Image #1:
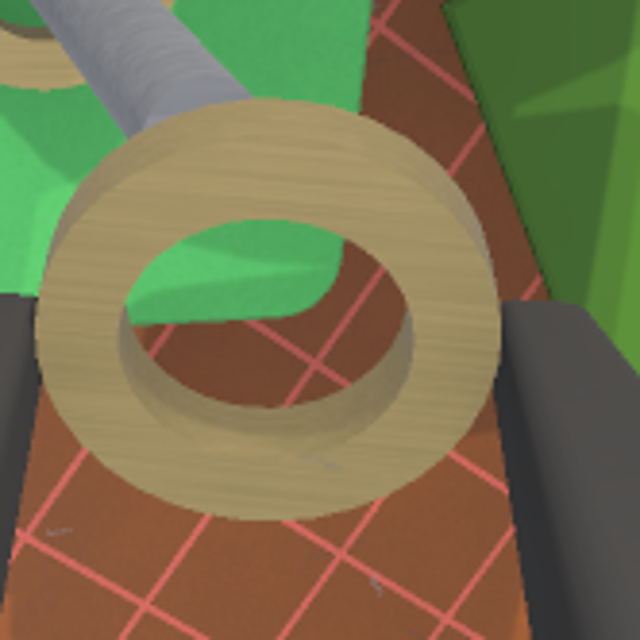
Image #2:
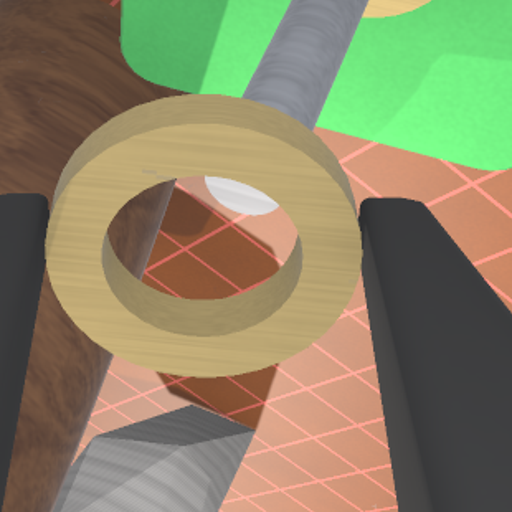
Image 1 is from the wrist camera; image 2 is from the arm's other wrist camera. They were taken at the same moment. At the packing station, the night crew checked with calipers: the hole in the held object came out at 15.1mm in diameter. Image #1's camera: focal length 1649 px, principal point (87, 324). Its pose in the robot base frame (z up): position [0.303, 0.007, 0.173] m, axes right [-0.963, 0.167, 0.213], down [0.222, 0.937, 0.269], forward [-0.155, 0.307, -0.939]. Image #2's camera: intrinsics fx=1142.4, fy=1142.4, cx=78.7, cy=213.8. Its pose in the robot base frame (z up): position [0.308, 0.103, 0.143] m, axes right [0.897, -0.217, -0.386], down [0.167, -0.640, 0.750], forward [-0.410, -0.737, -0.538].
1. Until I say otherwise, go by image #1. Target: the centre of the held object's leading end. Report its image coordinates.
(265, 295)

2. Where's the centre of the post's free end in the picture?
(203, 137)

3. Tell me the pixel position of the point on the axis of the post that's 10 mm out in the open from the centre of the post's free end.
(254, 199)

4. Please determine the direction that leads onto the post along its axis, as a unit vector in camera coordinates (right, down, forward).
[-0.21, -0.43, 0.88]

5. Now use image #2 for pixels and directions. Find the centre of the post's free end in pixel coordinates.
(244, 183)

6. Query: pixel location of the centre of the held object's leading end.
(201, 225)

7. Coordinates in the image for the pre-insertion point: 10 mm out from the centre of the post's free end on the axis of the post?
(208, 258)

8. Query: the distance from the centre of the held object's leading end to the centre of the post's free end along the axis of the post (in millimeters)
11.5 mm

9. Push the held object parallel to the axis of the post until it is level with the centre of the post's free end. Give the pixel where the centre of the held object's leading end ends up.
(244, 138)

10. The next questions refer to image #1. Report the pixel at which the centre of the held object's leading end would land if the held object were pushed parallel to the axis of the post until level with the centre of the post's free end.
(206, 216)

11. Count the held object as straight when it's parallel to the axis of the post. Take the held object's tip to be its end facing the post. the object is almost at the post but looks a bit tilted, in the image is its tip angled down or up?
its tip is angled up.

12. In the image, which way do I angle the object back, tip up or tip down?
Tip down

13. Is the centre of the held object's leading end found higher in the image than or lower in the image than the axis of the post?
Lower

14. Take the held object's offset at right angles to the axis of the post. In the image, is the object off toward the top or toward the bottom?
Bottom

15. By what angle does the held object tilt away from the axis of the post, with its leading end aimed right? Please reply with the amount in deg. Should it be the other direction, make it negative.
17

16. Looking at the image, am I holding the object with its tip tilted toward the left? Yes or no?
No

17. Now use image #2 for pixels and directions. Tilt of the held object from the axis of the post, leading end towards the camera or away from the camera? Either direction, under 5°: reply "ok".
Away

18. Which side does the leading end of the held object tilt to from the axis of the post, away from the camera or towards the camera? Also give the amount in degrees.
Away, 14°

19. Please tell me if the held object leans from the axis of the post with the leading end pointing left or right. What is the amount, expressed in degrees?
Left, 14°

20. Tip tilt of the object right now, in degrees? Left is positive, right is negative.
+14°
